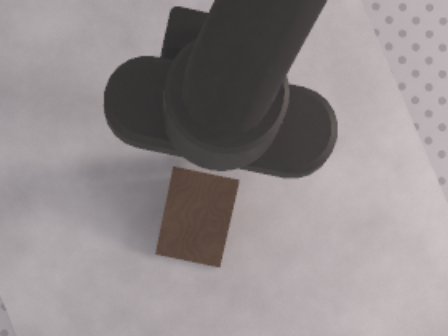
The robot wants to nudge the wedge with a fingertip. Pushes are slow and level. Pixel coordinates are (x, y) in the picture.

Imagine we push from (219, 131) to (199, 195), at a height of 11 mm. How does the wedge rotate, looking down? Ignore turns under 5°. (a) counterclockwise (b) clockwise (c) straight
c
